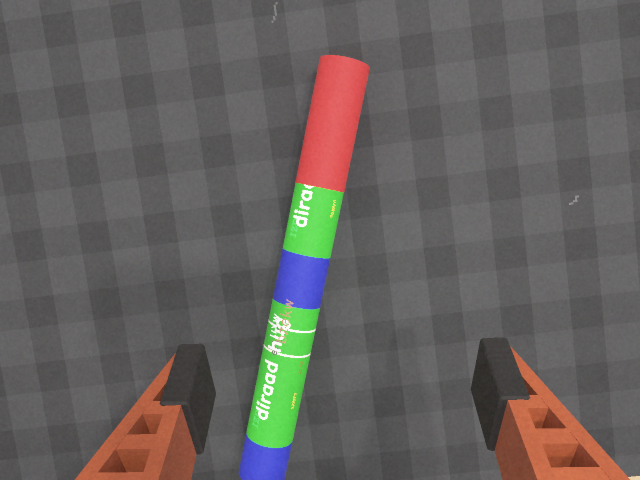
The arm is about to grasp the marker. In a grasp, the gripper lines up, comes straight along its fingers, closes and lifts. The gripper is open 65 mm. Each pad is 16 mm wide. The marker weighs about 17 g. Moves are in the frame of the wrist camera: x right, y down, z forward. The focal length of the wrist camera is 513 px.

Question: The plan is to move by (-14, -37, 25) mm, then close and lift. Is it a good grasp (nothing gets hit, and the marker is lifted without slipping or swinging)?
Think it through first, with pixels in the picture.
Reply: Open fingertips: (182, 224) and (401, 218)
Their height above the table: 24 mm
Way in: clear.
Between the pads: nothing. They close 5 mm short of it.
Answer: No.
